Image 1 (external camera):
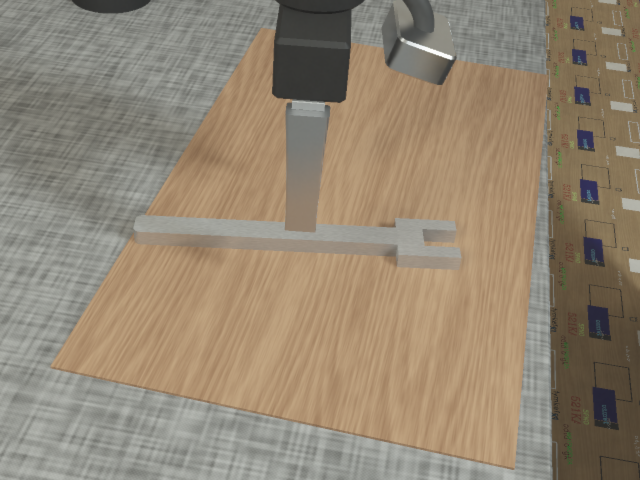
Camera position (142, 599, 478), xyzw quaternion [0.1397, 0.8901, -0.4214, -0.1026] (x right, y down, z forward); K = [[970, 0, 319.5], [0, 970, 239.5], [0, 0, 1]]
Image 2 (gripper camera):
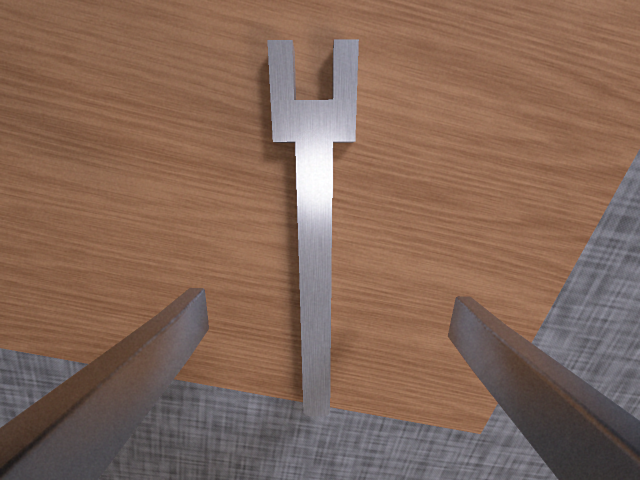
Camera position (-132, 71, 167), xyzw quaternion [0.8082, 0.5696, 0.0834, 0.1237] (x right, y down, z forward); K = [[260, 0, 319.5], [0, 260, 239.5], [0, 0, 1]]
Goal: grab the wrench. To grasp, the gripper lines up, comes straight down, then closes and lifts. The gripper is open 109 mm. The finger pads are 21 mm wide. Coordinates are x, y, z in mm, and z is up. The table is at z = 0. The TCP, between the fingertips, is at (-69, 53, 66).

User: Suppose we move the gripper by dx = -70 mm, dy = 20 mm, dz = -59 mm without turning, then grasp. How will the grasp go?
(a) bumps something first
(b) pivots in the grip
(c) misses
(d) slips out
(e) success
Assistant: b

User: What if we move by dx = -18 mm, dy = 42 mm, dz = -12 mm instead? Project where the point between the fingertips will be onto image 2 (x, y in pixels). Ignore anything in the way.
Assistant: (403, 239)

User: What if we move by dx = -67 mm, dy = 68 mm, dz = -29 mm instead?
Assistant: (421, 112)

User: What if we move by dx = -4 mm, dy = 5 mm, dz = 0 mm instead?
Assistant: (338, 302)
